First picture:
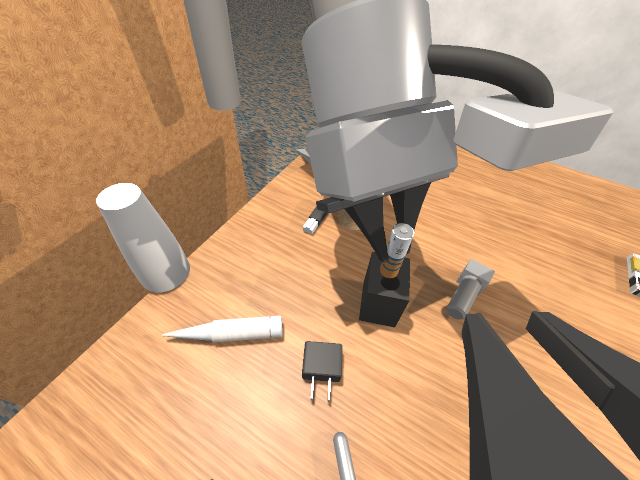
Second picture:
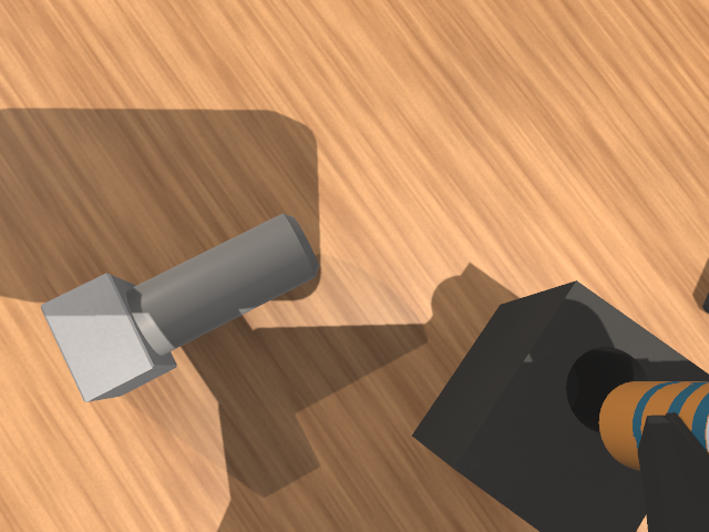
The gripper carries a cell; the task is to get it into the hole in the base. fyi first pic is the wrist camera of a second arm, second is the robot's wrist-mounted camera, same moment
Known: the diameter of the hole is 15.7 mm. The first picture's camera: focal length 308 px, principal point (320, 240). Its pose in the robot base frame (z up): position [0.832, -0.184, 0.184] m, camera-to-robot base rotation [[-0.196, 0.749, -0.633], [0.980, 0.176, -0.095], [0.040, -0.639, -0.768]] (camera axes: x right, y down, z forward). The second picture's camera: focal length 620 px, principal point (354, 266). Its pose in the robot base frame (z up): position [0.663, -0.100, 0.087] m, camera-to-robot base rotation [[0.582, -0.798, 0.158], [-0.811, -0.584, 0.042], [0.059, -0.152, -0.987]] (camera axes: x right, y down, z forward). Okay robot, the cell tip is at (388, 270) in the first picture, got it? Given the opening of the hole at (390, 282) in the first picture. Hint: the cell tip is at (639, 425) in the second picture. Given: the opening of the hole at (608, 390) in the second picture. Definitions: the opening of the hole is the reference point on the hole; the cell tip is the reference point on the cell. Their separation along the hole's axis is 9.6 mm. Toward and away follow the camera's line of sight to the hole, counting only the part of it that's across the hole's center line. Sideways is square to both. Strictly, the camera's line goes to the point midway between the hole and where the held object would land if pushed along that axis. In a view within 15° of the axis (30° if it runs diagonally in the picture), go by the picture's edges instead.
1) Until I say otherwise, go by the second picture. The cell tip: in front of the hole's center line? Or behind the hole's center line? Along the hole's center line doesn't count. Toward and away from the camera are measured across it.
Behind
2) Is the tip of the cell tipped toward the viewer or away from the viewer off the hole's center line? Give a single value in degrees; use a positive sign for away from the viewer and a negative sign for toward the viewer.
-2
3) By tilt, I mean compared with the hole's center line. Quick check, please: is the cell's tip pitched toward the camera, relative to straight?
Yes
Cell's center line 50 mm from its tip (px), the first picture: (403, 230)
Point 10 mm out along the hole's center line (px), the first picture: (392, 275)
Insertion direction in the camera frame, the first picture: [-0.04, 0.64, 0.77]
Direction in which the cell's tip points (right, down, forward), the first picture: [-0.02, 0.61, 0.80]
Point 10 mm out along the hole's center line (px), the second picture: (636, 393)
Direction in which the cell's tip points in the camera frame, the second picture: [-0.10, 0.18, 0.98]
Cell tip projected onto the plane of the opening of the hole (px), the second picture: (612, 419)
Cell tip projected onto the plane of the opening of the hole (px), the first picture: (386, 277)
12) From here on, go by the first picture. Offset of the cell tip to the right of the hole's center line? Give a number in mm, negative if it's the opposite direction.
-4
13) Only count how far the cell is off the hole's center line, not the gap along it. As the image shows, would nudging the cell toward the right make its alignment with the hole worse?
No
